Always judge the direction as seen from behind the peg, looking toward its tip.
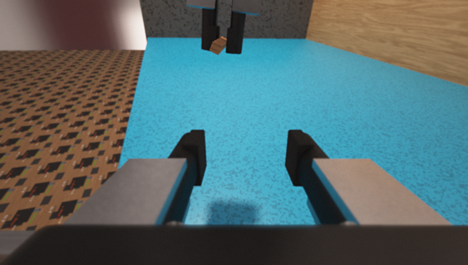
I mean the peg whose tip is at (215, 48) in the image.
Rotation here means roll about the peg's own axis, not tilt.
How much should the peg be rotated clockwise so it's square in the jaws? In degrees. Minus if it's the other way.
19
